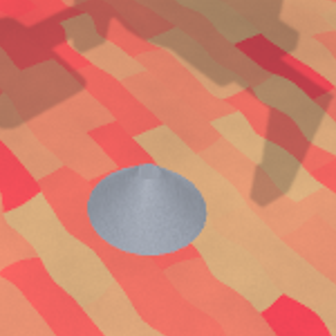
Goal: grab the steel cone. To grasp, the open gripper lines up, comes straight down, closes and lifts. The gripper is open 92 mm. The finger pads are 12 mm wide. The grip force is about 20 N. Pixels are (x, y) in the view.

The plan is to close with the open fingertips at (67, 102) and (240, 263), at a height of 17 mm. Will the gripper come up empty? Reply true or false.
true
